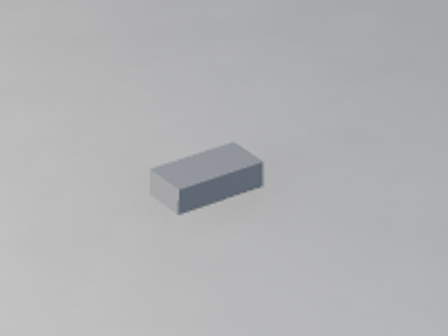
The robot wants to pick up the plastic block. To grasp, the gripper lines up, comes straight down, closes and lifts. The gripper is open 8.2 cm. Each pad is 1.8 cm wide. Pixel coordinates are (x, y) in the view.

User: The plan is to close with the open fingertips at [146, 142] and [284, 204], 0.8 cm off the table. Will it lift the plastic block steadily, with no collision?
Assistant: Yes.
